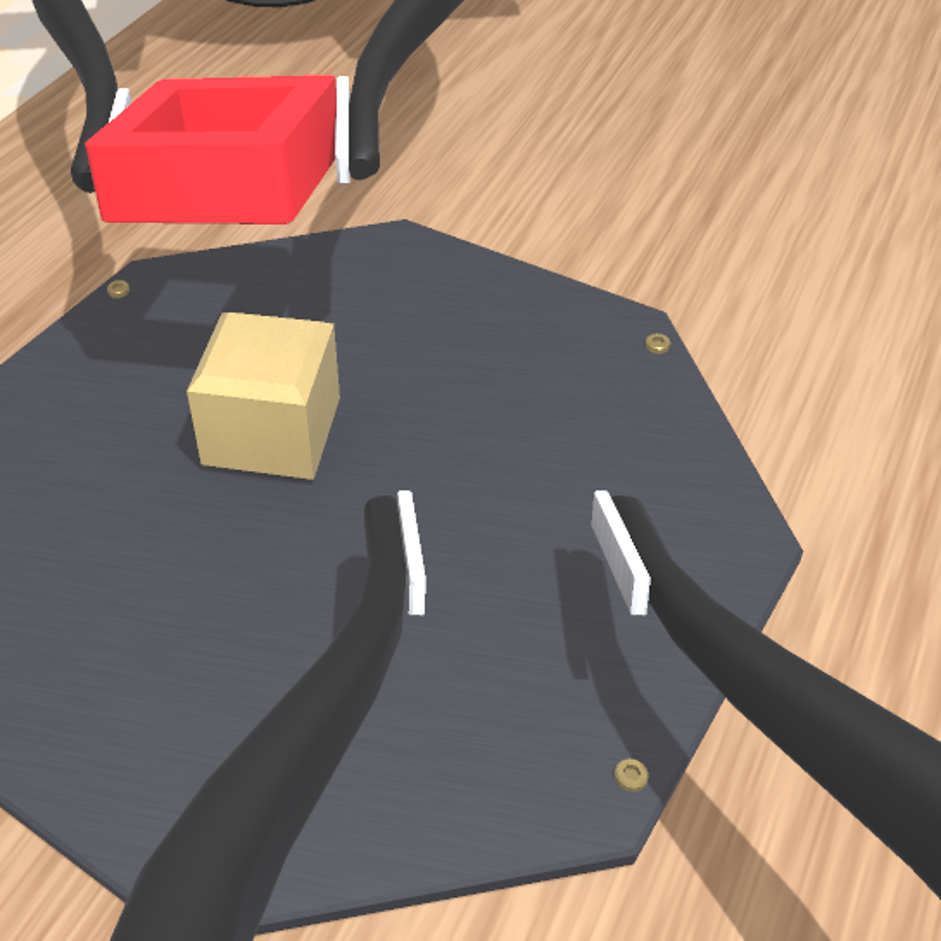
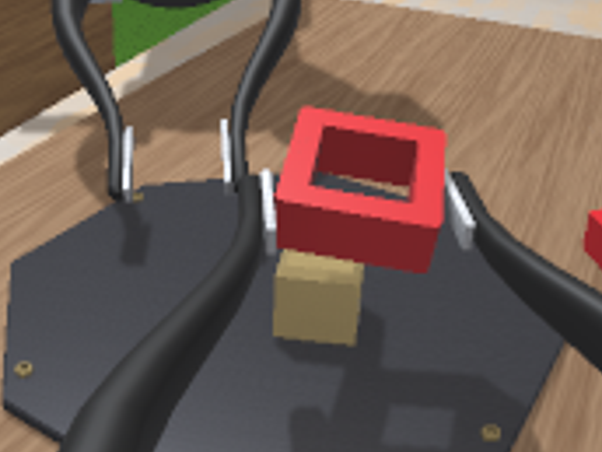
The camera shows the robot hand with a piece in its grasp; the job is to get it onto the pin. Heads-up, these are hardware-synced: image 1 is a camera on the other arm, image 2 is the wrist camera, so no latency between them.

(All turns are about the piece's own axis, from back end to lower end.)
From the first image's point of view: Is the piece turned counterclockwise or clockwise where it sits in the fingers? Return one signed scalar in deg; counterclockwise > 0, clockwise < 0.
-13

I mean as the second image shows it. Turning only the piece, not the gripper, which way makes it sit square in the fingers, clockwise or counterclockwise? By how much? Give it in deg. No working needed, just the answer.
Counterclockwise, 13°

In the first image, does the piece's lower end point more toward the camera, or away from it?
Away

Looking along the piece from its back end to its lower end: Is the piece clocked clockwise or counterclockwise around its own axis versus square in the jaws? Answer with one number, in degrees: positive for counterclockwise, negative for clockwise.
-13
